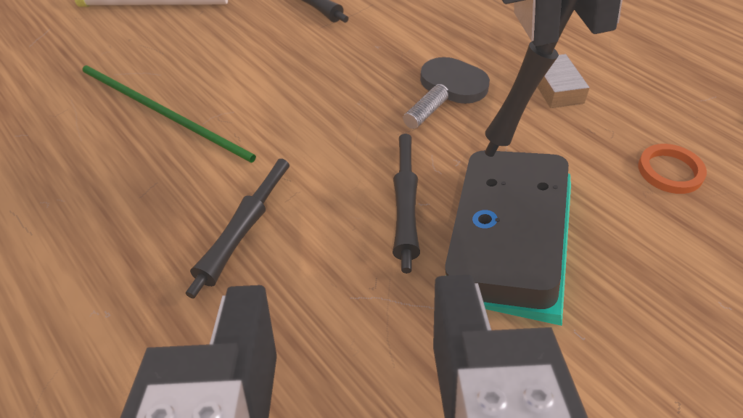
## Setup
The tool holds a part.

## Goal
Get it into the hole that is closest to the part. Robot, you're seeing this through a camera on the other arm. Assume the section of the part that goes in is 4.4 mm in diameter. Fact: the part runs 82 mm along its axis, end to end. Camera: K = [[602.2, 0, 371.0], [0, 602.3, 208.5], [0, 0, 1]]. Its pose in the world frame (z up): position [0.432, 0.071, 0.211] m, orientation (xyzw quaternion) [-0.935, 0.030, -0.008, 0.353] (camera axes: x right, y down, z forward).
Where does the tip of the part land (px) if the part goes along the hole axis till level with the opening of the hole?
(489, 178)
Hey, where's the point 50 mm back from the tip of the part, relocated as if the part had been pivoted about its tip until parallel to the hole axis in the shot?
(487, 54)
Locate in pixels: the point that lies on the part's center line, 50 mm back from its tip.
(540, 55)
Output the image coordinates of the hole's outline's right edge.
(497, 182)
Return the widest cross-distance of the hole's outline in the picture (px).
11 px
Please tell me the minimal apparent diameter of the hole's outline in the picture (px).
8 px
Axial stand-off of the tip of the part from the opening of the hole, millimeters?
15.3 mm
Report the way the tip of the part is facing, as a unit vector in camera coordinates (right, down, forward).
[-0.25, 0.68, 0.69]
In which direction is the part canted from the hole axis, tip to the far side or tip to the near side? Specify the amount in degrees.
near side, 4 degrees
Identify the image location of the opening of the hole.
(491, 182)
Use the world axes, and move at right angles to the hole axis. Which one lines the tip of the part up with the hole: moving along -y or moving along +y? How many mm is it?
-y, 2.7 mm
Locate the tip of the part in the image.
(489, 153)
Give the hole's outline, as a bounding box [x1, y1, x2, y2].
[486, 178, 497, 186]
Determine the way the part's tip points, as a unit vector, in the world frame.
[-0.26, -0.04, -0.96]
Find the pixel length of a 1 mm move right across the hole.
2.3
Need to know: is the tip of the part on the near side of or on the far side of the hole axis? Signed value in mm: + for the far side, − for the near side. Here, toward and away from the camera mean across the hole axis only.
2.6
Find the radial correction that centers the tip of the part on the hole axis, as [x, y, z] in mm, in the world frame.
[0.4, -2.7, 0.2]
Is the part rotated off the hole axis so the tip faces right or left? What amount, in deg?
left, 23 degrees
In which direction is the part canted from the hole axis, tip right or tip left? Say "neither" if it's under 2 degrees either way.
left
